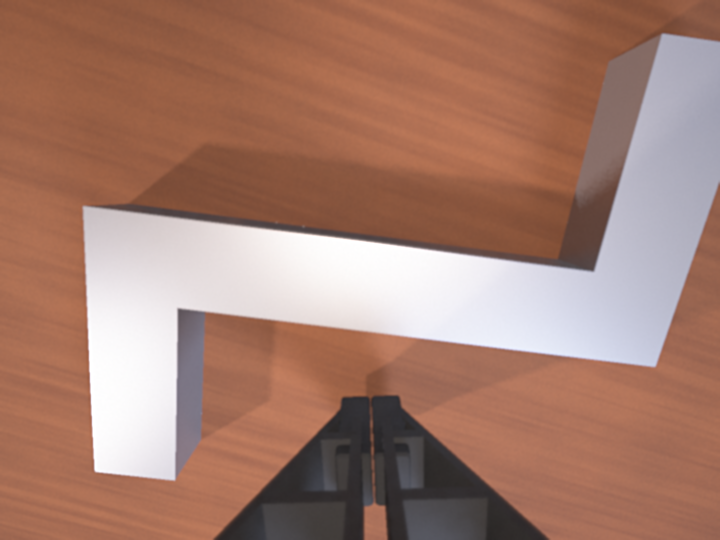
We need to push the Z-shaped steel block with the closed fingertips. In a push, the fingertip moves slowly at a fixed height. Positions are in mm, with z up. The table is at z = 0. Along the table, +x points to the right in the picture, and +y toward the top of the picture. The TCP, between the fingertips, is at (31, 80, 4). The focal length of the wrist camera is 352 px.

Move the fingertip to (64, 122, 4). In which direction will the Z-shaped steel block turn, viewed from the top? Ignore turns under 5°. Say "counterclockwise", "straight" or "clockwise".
counterclockwise

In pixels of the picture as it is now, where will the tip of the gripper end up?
(511, 257)
